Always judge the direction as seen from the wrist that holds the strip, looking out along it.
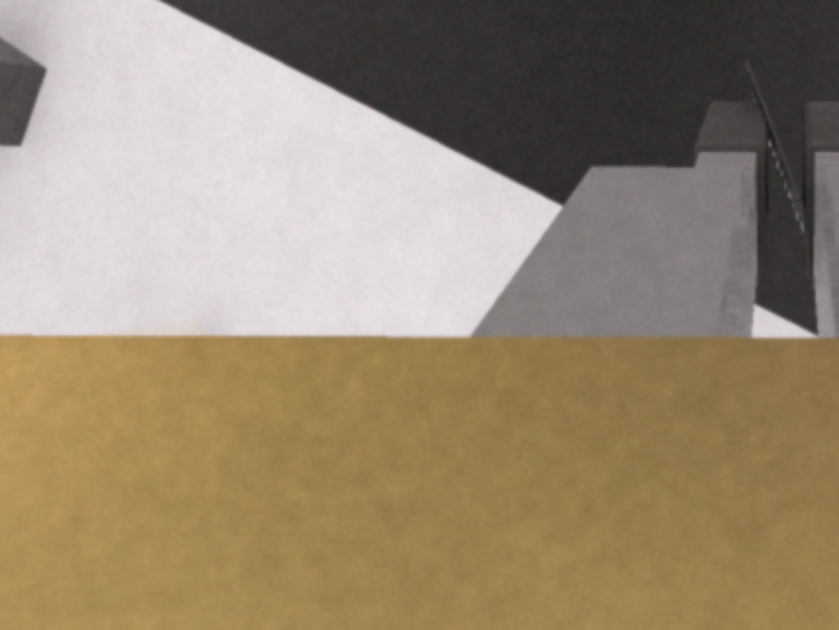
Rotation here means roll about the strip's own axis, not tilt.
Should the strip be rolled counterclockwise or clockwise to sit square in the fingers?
clockwise
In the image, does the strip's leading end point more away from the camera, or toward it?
away
